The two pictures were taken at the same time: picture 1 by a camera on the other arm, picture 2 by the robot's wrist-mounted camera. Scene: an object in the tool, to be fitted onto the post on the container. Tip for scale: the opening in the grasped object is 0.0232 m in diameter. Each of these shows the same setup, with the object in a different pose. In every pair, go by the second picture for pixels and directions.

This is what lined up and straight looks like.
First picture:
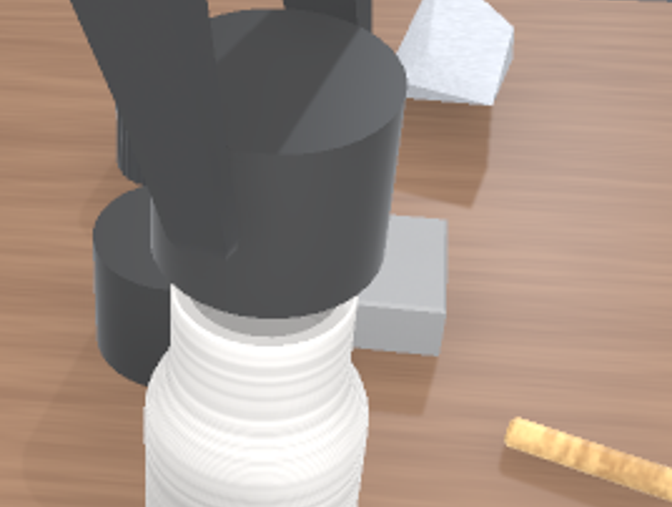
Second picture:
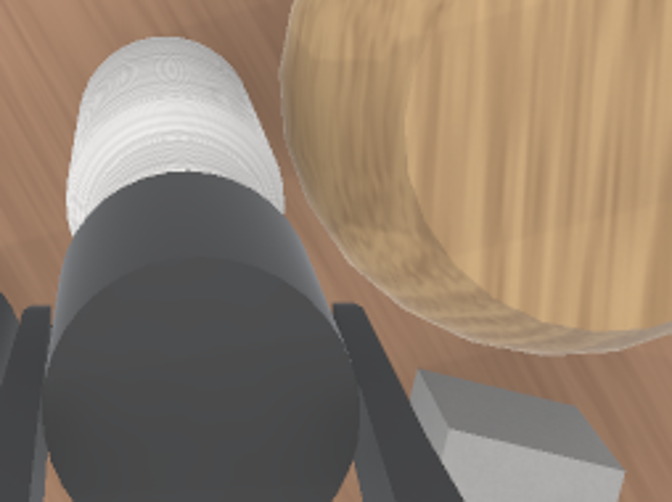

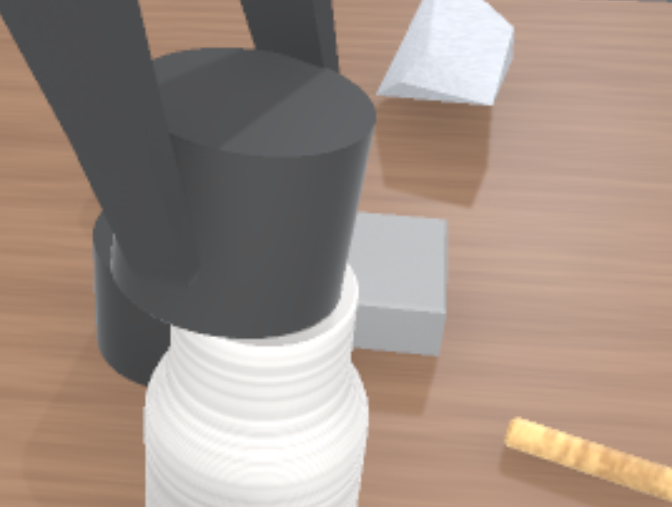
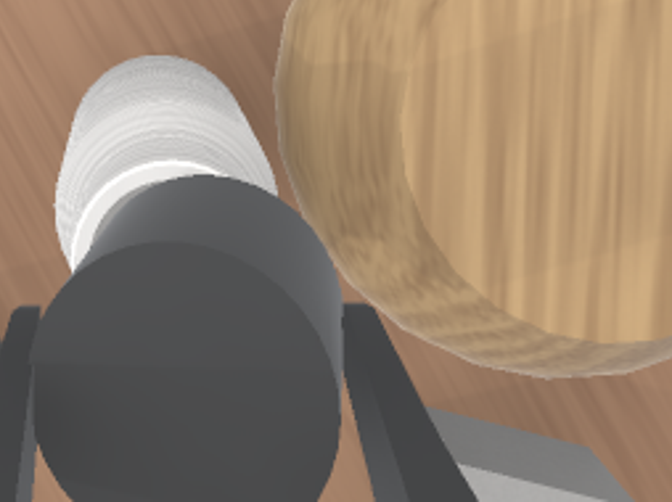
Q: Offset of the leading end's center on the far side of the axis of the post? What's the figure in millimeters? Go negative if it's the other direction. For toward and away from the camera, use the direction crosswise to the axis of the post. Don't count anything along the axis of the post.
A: 3.6
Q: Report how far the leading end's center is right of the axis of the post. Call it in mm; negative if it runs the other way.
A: 3.5
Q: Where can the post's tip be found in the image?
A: [173, 264]
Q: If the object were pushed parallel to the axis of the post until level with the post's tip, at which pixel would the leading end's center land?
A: [210, 293]
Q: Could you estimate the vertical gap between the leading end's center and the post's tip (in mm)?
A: 2.8
